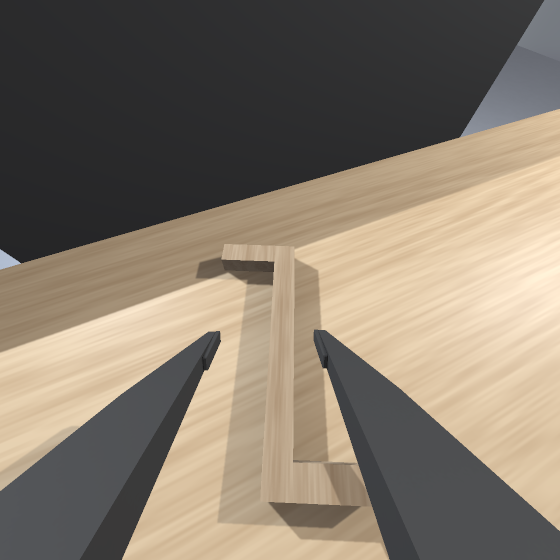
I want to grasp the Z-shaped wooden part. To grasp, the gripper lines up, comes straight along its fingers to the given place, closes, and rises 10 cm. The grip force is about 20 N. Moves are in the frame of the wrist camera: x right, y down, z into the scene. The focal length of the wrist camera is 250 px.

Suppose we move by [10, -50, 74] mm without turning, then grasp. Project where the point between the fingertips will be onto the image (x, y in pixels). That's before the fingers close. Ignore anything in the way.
[284, 253]

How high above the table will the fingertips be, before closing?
21 mm

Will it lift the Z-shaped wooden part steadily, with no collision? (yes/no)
no

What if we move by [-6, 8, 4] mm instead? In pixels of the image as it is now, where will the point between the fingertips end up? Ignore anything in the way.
[256, 350]

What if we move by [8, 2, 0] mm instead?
[283, 340]

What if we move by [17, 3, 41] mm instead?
[295, 326]

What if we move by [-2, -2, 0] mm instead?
[263, 332]

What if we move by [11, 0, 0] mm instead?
[288, 335]

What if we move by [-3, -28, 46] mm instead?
[266, 280]

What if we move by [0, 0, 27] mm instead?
[269, 325]

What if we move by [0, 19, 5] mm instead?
[267, 369]
